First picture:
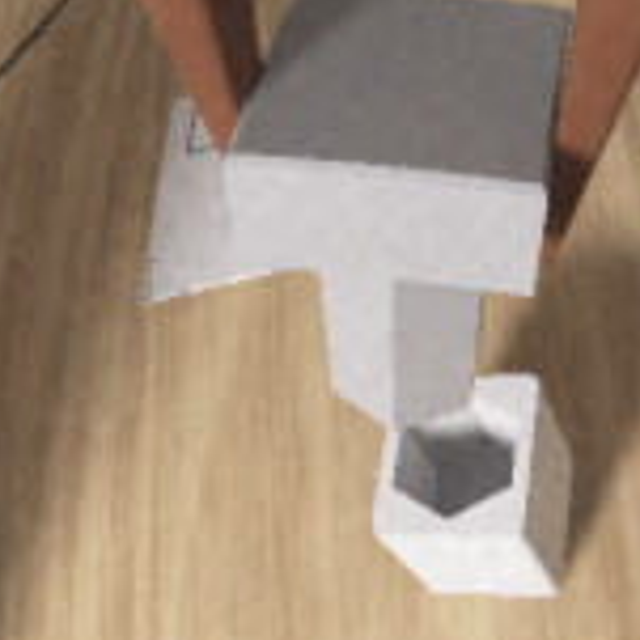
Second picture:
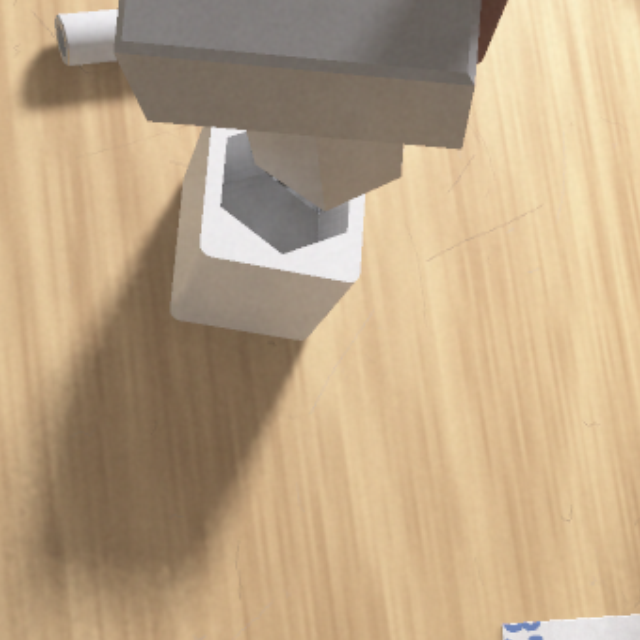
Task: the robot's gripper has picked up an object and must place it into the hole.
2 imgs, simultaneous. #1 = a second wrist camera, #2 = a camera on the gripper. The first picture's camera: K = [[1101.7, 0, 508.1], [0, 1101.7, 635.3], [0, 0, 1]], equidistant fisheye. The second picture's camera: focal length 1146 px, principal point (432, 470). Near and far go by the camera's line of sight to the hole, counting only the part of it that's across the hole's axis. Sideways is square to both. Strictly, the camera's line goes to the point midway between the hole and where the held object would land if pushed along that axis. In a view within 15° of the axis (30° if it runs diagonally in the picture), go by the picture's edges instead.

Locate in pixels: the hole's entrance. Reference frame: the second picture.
(287, 185)
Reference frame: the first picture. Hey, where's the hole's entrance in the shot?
(455, 453)
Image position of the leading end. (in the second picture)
(332, 130)
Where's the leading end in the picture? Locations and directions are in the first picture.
(407, 366)
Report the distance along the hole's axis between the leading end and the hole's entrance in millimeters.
30 mm
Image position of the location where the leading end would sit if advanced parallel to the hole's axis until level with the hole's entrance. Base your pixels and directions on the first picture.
(454, 437)
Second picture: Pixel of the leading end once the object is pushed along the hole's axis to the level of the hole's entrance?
(289, 202)
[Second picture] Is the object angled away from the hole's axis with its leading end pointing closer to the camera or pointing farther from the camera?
farther
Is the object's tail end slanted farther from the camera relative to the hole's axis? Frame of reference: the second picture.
no
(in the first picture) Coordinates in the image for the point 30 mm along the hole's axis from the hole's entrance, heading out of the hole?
(408, 384)
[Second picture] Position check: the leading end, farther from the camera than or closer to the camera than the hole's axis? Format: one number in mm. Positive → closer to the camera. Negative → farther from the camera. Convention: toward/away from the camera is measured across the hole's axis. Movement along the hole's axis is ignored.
3
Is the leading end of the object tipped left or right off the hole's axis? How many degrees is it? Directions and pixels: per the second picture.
13 degrees right
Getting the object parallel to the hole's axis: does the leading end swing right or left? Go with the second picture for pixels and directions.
left
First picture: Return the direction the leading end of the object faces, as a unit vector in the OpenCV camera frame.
[-0.08, 0.37, 0.92]
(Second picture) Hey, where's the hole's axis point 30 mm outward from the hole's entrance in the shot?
(329, 111)
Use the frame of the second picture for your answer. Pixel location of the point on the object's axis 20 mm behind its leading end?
(327, 80)
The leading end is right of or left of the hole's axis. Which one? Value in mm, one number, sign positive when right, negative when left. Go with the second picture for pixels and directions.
2
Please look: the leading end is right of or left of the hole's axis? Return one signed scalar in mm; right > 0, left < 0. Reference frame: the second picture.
2
